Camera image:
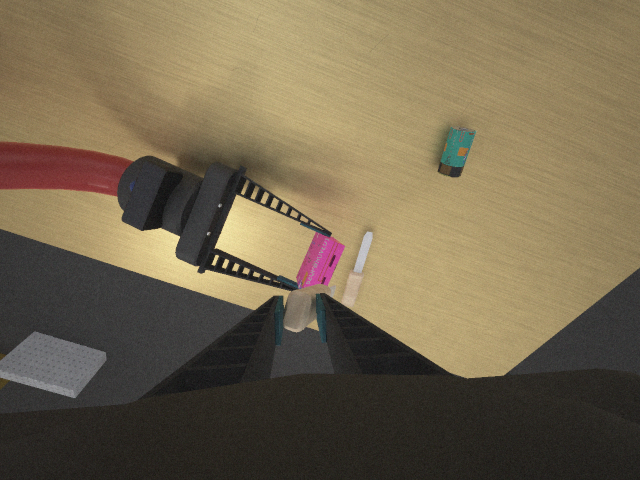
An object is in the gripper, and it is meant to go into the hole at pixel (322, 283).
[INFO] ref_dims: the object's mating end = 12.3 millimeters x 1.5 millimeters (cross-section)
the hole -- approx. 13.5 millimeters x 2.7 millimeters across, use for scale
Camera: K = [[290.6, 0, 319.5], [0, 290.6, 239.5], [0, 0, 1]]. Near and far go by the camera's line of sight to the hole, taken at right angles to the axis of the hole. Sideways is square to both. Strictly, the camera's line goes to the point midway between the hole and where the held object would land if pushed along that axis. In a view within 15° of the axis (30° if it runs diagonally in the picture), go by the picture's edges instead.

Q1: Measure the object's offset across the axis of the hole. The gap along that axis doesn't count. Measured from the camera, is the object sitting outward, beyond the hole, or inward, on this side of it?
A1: Outward

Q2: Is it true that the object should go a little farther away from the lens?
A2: No

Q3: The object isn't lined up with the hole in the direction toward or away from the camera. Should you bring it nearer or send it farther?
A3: Nearer

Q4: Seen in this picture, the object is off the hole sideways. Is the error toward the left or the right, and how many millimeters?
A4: Toward the right, 6.8 mm

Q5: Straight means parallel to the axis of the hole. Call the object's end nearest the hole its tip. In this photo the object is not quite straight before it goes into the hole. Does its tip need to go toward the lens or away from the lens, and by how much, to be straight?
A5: Toward the lens, 22°

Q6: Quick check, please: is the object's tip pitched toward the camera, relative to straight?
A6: No

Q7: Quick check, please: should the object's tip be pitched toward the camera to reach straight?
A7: Yes

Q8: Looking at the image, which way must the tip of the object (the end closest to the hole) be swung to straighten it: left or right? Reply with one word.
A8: left

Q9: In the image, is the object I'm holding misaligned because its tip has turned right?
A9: Yes

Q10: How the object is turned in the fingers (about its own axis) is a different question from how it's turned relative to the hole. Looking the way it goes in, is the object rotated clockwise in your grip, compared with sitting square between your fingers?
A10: Yes
